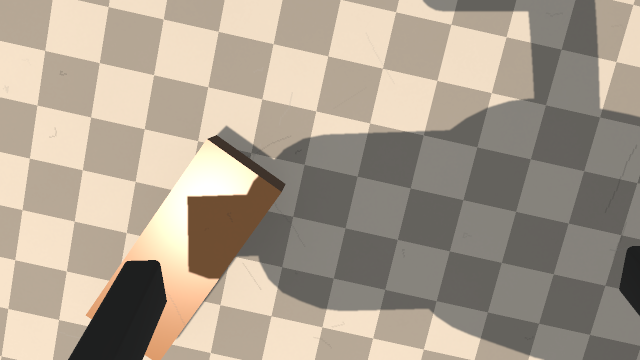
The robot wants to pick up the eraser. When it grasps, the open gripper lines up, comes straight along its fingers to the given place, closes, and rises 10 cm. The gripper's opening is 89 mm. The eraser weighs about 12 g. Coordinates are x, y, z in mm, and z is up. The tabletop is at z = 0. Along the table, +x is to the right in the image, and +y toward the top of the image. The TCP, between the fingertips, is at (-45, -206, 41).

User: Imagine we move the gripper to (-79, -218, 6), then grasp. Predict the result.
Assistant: It's held firmly, and lifts cleanly.

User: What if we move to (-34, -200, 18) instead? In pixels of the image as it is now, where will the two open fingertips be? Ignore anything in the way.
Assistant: (238, 223) and (621, 211)
